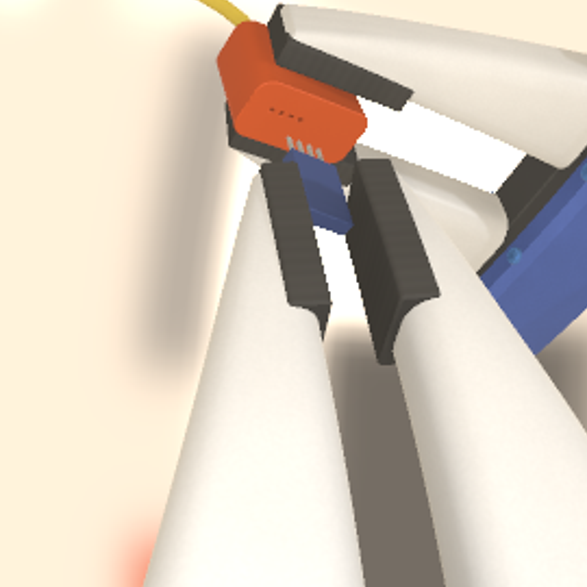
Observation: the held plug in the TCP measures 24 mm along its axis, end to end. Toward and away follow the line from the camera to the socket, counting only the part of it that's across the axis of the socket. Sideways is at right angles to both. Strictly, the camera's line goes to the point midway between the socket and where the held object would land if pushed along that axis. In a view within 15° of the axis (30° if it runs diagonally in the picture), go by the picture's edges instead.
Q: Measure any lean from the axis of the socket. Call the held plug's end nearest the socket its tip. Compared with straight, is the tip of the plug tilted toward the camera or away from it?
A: The tip is tilted 4° away from the camera.

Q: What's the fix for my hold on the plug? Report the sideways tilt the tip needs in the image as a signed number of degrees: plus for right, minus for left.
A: -2°

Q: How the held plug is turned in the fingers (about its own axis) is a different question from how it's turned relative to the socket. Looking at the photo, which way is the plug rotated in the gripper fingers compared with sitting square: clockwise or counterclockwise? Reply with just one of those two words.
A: clockwise

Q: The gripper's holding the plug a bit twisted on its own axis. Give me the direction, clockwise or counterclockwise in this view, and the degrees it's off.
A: Clockwise, 28°

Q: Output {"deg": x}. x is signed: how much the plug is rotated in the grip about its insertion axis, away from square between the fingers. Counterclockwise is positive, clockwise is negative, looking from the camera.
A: {"deg": -28}

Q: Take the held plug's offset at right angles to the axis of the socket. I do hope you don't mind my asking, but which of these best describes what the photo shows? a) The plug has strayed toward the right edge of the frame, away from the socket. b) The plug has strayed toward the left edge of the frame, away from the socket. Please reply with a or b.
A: a

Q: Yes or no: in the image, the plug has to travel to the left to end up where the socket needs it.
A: Yes

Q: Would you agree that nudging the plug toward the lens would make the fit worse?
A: Yes
